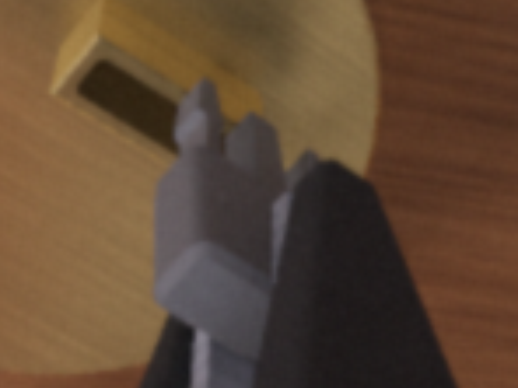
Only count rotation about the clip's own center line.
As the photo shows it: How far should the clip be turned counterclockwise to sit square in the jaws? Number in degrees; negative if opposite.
0.0
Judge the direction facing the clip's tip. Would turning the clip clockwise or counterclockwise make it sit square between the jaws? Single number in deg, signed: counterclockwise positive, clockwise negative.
0.0
